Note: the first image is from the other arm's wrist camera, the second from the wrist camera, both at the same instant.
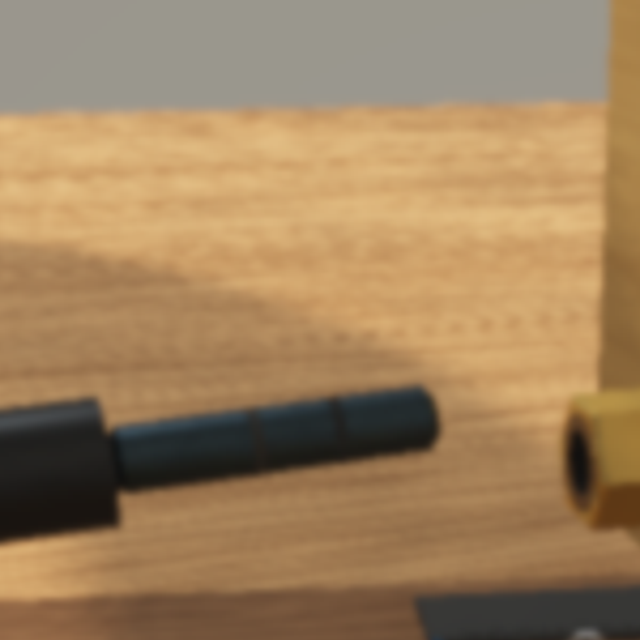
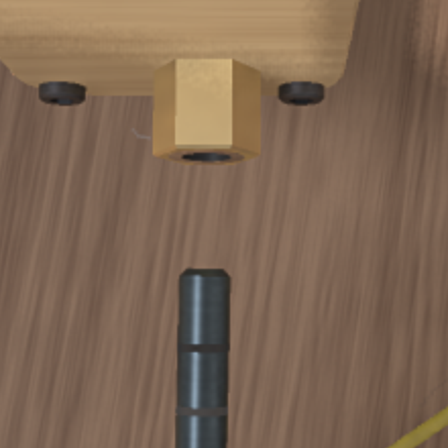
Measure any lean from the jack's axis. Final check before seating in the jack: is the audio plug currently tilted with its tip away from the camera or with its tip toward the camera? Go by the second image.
It is tilted with its tip 5° toward the camera.
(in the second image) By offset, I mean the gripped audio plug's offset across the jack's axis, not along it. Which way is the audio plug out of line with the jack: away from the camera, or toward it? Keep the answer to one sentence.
It is out of line toward the camera.
